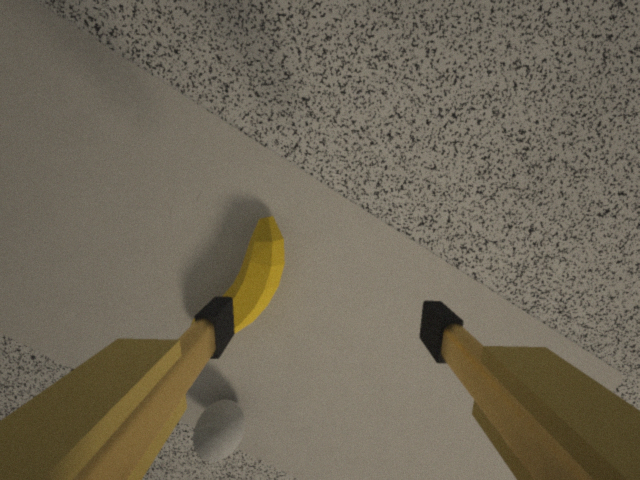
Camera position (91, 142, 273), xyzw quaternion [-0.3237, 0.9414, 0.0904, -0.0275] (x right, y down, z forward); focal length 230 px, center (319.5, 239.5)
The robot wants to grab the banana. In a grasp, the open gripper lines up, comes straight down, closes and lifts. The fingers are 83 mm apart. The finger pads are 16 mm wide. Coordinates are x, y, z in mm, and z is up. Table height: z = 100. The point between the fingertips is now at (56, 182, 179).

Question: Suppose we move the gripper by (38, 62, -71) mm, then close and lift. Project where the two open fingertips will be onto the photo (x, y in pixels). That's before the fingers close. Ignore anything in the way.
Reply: (182, 299) and (290, 301)

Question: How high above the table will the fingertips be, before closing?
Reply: 8 mm

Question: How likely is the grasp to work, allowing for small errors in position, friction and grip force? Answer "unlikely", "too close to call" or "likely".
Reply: likely

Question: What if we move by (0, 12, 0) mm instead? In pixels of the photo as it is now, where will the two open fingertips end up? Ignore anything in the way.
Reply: (220, 334) and (403, 338)

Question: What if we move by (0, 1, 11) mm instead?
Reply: (222, 331) and (429, 335)

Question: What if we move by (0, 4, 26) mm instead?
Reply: (199, 363) and (445, 368)
